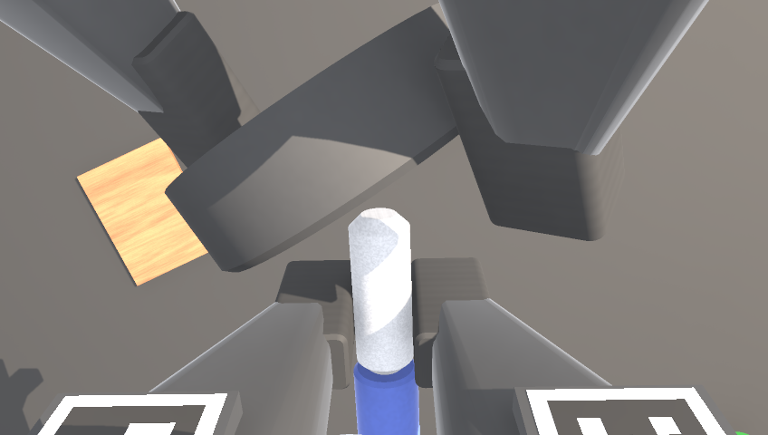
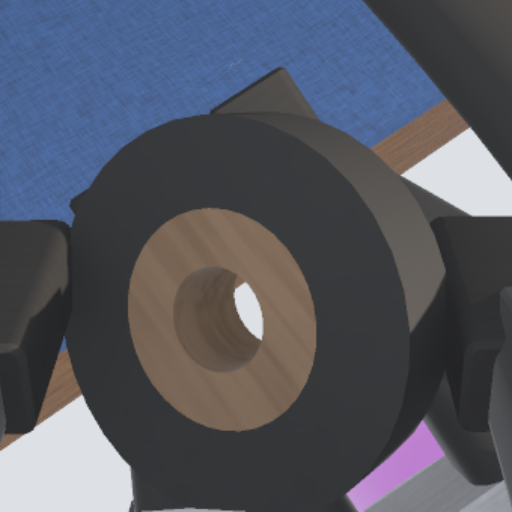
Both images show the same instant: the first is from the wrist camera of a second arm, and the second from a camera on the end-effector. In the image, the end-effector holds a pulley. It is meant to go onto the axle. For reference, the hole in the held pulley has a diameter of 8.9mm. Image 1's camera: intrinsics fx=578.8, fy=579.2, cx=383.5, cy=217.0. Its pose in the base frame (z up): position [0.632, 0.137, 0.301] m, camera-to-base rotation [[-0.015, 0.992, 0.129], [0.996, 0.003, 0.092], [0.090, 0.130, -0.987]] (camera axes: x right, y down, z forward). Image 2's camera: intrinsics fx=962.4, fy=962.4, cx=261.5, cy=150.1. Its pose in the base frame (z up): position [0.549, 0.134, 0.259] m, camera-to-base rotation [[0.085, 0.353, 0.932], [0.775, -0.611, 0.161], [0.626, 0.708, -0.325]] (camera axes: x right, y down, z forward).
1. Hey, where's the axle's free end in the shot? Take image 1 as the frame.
(378, 213)
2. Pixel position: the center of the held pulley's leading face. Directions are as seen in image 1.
(363, 179)
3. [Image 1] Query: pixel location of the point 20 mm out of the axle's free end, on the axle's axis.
(371, 58)
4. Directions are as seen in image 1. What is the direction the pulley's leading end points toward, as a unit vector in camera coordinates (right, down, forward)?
[0.55, 0.82, 0.16]
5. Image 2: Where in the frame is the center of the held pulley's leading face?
(275, 297)
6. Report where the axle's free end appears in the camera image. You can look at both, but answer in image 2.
(205, 176)
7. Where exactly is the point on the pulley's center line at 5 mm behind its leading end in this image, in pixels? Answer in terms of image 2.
(247, 308)
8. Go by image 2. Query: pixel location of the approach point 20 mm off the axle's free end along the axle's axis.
(187, 143)
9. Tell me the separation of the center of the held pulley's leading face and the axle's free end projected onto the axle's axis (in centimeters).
0.87 cm
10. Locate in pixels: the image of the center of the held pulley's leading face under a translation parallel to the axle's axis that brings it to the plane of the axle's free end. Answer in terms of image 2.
(275, 298)
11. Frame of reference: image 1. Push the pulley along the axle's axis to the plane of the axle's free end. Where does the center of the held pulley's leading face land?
(368, 256)
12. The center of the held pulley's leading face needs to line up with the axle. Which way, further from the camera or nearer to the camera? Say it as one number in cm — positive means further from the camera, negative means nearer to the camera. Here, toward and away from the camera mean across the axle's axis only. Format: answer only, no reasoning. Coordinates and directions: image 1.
1.42
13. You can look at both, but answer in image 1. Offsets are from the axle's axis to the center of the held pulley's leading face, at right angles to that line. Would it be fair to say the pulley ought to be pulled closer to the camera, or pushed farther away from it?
pushed
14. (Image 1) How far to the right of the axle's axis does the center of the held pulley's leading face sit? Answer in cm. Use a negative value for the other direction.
-0.15
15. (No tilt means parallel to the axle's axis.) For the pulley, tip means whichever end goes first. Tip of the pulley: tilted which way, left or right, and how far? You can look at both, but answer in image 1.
30.7° to the right
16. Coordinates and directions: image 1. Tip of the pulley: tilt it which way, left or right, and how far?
30.7° to the left
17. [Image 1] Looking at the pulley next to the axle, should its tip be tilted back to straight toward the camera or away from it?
Its tip should be tilted back away from the camera.
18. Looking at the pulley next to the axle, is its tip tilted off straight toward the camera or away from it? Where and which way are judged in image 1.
Its tip is tilted off toward the camera.
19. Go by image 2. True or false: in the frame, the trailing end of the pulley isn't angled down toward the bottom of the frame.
False
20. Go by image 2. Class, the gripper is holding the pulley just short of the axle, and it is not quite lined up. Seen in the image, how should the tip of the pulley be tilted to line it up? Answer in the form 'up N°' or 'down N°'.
down 11.0°
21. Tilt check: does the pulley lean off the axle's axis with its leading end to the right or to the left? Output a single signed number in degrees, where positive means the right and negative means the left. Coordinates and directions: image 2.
29.5
